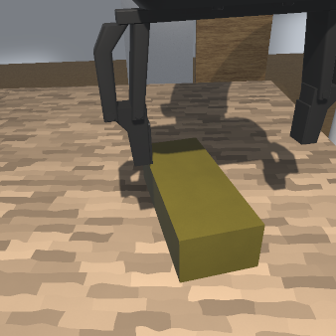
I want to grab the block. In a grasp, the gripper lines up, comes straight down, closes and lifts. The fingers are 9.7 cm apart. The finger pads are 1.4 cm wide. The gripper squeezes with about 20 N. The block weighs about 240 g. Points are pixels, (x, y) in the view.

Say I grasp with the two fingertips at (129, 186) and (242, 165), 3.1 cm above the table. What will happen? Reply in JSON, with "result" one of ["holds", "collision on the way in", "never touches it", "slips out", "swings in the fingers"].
{"result": "holds"}
